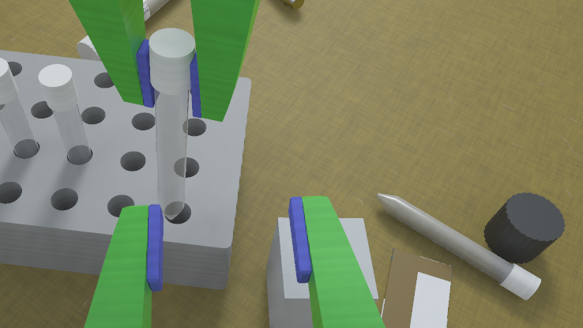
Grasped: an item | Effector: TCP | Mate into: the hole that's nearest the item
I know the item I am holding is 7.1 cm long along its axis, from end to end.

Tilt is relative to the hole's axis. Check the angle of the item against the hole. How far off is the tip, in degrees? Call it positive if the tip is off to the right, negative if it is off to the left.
-2.9°

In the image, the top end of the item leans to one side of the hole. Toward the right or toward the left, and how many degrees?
Toward the right, 2.9°

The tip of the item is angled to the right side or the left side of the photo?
It is angled to the left side.

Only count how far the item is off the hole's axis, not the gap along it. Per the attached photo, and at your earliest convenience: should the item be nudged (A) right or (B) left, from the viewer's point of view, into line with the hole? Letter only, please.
A

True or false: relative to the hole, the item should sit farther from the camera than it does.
True

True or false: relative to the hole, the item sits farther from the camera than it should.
False
